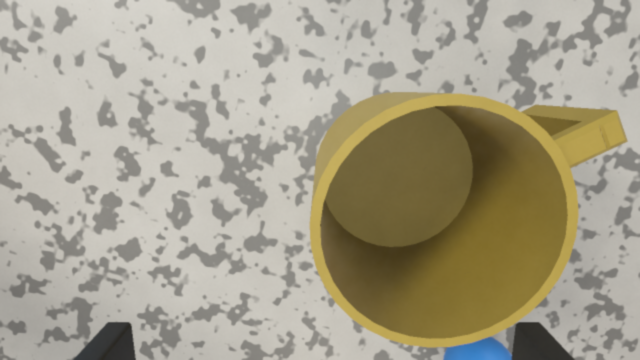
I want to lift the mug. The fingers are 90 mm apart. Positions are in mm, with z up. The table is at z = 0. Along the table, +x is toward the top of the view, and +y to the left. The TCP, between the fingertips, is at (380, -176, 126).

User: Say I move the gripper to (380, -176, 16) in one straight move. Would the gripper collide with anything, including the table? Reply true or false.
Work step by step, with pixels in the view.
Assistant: Path of the gripper's tip: (322, 352) to (322, 212)
Height above the table: 126 mm to 16 mm
Nothing is in the way.
Answer: false
